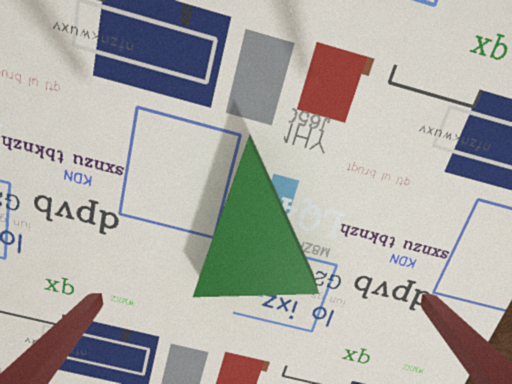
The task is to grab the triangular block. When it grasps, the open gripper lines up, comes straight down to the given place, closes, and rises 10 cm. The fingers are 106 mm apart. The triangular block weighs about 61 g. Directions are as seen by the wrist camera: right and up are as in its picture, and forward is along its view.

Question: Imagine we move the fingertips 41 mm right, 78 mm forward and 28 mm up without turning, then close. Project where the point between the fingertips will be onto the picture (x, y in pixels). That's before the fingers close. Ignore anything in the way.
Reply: (332, 206)

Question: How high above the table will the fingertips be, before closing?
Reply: 6 mm

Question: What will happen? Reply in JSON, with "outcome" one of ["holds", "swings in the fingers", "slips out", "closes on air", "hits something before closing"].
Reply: {"outcome": "hits something before closing"}

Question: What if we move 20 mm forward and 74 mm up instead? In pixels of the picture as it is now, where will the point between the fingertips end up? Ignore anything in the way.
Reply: (259, 94)
